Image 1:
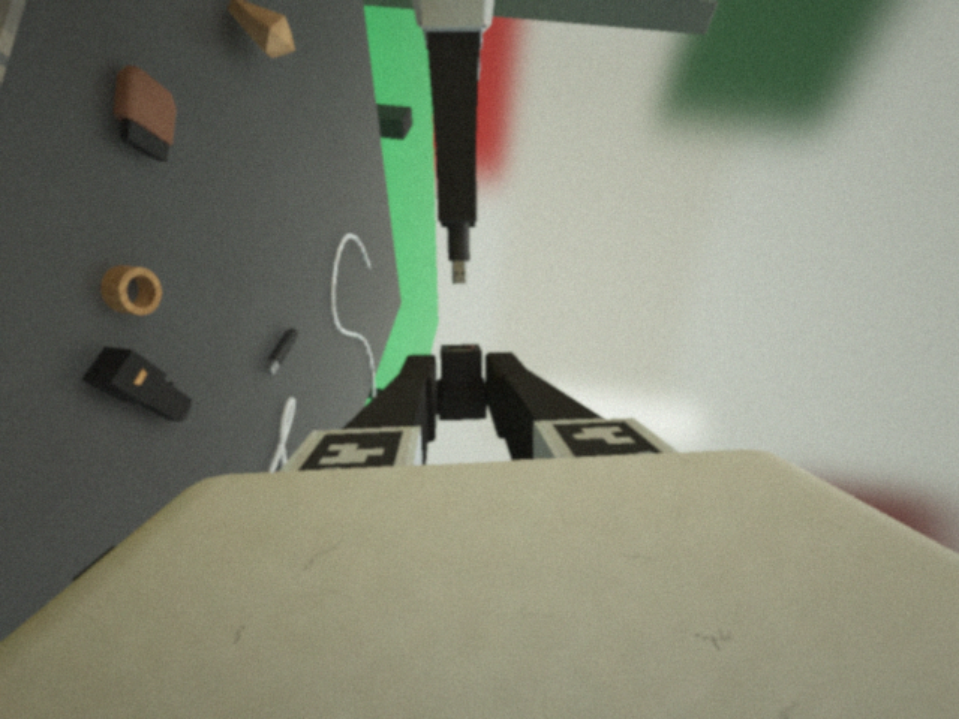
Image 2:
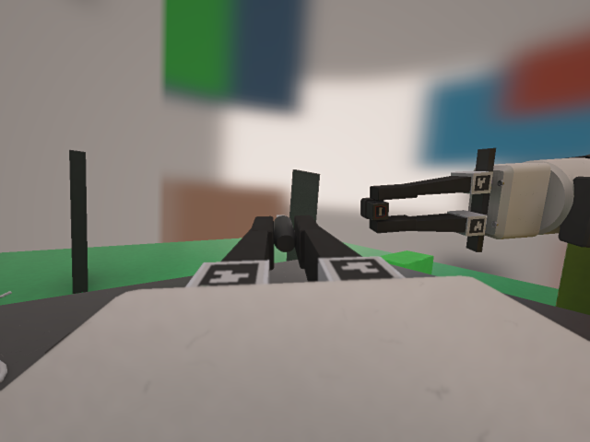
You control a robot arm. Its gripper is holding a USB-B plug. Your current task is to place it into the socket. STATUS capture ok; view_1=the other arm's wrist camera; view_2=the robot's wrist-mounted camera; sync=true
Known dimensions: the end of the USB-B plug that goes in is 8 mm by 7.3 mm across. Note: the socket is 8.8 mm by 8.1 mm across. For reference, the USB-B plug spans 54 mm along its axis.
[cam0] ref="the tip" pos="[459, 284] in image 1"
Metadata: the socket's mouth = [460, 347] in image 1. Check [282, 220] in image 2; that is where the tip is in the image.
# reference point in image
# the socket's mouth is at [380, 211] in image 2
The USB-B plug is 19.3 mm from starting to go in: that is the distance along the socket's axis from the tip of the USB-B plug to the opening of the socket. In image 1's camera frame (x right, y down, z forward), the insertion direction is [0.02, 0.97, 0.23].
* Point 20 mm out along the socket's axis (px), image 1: [459, 289]
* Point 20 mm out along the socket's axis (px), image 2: [392, 216]
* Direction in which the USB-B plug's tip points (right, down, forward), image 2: [-0.07, -0.23, 0.97]
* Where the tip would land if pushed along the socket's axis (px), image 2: [281, 215]
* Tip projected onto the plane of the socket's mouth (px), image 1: [460, 319]
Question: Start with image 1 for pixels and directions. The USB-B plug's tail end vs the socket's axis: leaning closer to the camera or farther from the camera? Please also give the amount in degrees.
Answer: 0°
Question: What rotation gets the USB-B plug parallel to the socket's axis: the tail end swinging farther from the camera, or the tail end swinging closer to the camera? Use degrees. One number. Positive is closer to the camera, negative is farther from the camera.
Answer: 0
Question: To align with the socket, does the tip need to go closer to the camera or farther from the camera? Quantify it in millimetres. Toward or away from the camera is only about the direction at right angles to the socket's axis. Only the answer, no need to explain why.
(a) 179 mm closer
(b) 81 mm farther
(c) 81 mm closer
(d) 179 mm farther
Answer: c
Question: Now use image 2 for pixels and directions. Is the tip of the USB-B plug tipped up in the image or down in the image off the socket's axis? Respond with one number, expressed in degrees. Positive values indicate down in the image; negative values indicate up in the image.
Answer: 0
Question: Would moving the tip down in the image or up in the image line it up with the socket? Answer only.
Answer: Up
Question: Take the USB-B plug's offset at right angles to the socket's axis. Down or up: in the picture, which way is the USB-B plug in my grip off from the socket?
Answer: down
